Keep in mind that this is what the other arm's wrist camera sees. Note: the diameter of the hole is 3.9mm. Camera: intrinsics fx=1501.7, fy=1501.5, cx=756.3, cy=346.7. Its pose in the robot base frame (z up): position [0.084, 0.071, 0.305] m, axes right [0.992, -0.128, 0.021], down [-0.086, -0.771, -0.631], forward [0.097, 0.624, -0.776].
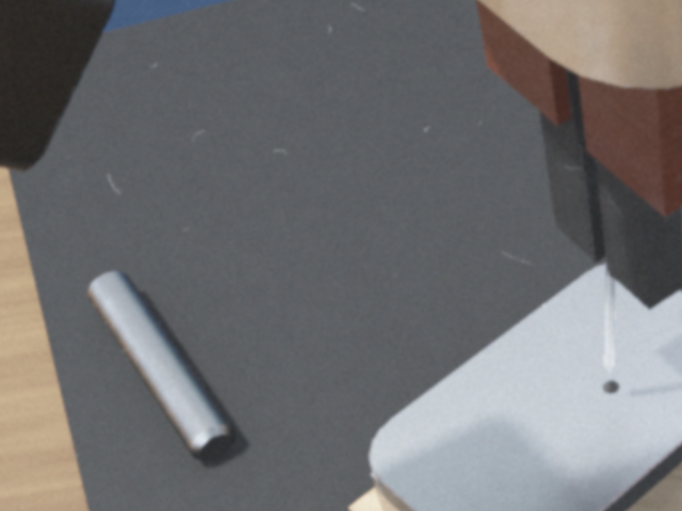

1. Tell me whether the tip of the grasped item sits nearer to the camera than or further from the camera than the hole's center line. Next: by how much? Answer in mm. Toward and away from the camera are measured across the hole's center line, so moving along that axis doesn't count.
2.8 mm nearer
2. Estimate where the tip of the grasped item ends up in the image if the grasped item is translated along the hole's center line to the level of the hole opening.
(611, 397)
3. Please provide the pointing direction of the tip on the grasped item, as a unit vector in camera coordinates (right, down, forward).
[-0.08, 0.64, 0.77]
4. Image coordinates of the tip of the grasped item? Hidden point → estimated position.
(609, 372)
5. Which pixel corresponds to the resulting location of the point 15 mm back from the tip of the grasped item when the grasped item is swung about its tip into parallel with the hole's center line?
(605, 329)
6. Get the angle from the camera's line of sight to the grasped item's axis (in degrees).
39
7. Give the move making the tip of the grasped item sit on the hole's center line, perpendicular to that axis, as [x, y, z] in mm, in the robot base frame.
[0.1, 2.8, 0.0]
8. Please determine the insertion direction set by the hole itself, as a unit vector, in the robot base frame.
[0.00, 0.00, -1.00]
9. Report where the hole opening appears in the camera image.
(611, 387)
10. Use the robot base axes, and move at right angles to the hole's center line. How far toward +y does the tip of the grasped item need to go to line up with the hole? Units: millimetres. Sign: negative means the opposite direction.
2.8
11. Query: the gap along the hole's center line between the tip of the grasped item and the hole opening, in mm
8.8
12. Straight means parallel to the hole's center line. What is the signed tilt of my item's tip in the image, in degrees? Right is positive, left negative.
-4°
